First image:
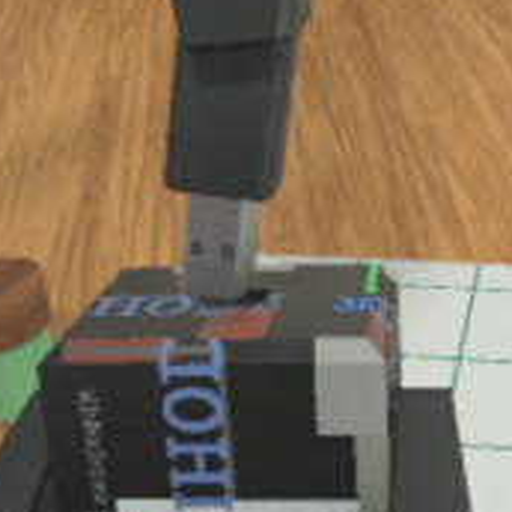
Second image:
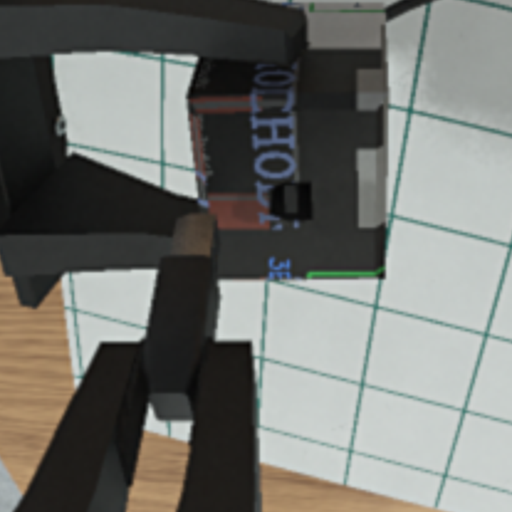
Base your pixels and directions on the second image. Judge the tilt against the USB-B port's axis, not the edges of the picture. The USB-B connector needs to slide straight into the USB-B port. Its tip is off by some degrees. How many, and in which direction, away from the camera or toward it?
9 degrees, toward the camera.

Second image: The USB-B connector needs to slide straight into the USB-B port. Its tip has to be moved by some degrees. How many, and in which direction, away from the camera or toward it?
9 degrees, away from the camera.

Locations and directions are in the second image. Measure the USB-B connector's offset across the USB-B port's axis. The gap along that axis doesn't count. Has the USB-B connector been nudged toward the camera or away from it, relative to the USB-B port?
Away from it

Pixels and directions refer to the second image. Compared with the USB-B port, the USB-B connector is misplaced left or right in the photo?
Left

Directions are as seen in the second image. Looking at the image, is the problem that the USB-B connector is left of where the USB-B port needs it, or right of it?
It's left of it.

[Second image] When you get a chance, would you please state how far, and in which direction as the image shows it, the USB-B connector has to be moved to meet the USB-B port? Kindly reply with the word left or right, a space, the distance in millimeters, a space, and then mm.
right 16 mm
